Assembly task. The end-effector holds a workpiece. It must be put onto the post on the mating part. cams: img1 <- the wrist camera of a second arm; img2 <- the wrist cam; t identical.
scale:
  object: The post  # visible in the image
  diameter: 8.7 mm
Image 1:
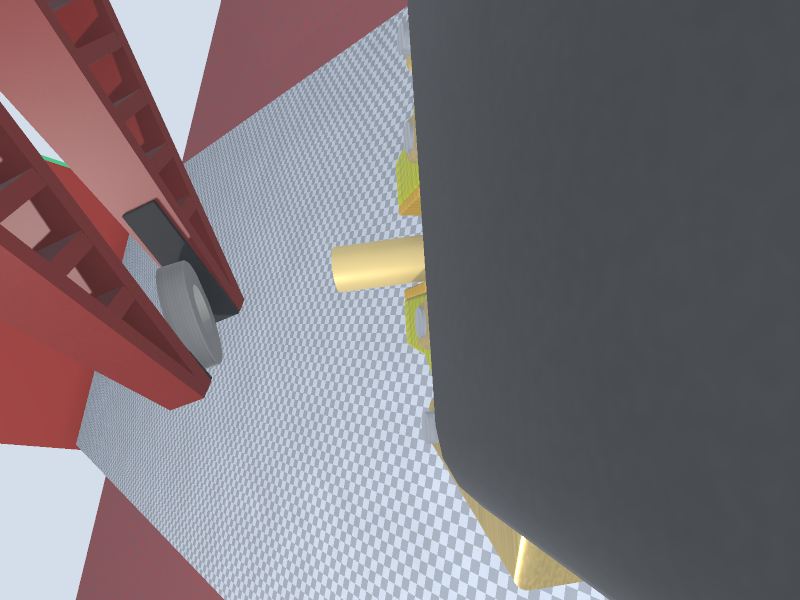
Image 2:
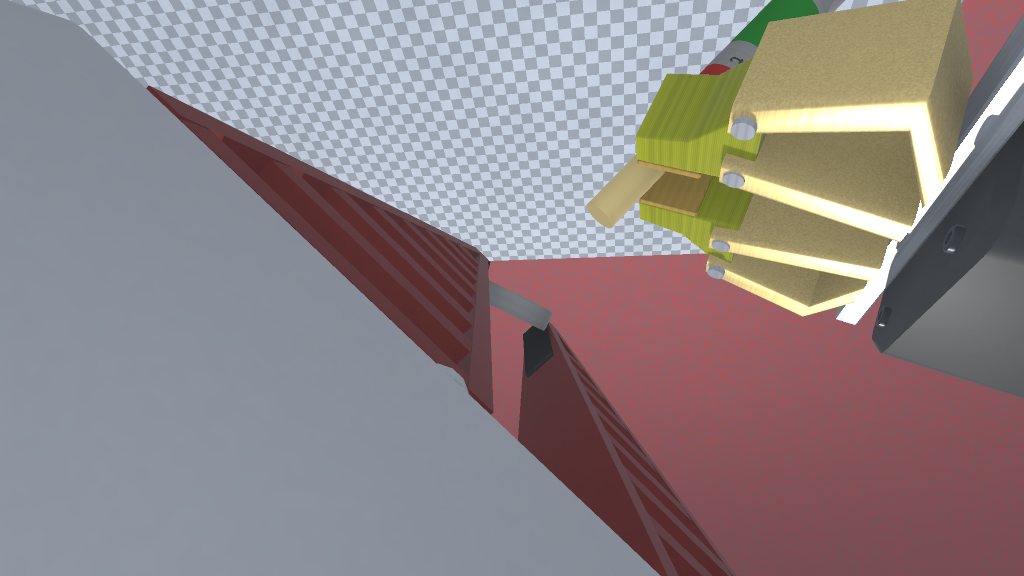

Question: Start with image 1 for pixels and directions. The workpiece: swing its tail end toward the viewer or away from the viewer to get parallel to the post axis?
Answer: Away
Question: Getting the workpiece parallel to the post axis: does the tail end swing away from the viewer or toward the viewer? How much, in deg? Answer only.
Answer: 16 deg away
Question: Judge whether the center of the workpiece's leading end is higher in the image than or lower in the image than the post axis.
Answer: Lower
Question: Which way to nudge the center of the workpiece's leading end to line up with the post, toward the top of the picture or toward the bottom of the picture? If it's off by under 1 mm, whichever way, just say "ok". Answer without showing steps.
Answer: Up
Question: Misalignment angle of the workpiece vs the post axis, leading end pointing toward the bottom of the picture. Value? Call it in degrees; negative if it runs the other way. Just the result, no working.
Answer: -10
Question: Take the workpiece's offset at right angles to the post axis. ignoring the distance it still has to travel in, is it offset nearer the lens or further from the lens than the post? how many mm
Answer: further from the lens, 3.5 mm
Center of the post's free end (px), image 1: (337, 269)
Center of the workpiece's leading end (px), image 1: (203, 312)
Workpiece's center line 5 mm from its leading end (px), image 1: (179, 320)
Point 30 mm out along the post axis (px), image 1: (187, 290)
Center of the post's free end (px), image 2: (599, 216)
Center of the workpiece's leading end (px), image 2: (514, 294)
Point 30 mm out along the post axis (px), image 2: (517, 300)
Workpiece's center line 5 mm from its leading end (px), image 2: (506, 311)
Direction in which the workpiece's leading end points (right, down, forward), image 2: [0.44, -0.90, 0.04]
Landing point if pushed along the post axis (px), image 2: (590, 216)
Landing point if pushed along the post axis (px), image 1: (344, 293)
